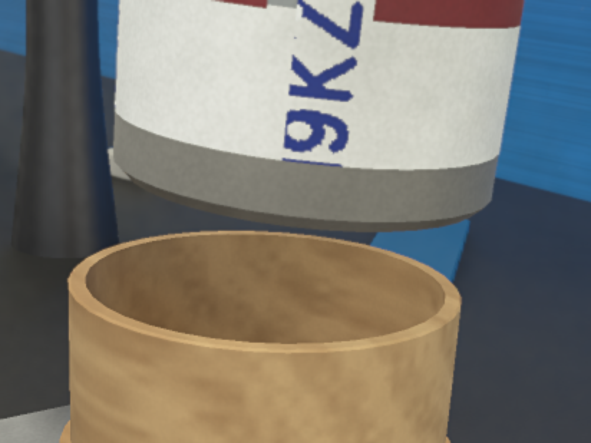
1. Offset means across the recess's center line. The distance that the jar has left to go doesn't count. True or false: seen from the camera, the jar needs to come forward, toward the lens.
False
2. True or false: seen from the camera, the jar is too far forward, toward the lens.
True
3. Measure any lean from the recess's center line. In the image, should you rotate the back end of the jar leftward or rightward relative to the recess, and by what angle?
Leftward, 3°
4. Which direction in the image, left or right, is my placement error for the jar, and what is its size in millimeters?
Right, 5.1 mm
